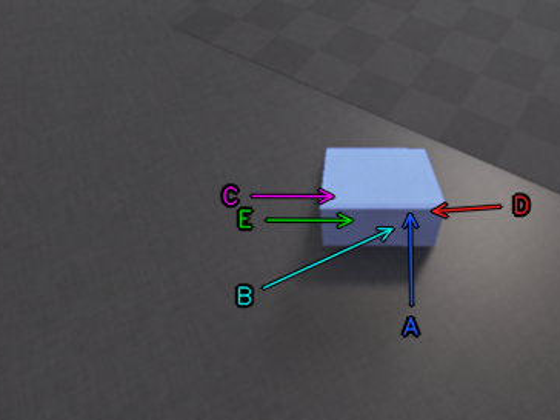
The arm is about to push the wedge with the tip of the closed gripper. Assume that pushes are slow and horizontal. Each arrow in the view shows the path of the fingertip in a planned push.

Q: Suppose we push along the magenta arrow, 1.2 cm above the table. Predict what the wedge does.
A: It slides along with almost no turn.
